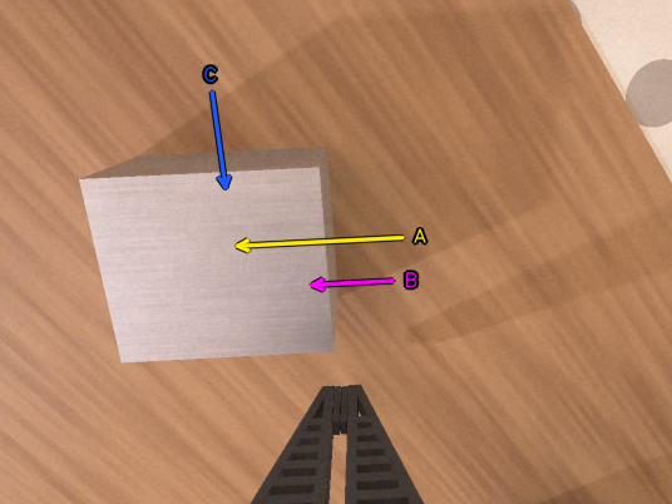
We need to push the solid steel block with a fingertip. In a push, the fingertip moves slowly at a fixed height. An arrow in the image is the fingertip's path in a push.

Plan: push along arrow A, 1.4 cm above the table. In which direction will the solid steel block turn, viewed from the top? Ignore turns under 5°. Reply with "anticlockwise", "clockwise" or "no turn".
no turn
